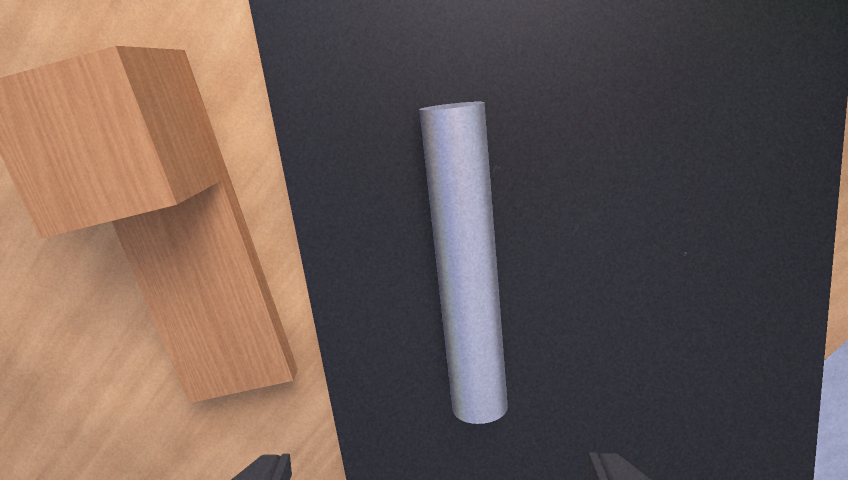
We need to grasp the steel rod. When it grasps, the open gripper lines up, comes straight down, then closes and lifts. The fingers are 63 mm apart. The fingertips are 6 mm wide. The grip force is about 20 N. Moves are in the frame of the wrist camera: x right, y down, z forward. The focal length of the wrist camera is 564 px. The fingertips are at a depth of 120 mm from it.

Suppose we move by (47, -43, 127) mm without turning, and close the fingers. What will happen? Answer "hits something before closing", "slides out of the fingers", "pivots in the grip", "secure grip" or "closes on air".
hits something before closing

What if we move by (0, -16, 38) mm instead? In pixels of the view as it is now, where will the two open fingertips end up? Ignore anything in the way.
(323, 352) and (547, 351)

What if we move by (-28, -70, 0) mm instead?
(162, 136) and (456, 132)

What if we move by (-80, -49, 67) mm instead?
(97, 236) and (285, 233)

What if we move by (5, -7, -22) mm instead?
(288, 473) and (650, 472)

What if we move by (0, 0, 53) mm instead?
(332, 394) and (536, 393)

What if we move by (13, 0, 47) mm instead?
(373, 399) and (585, 398)
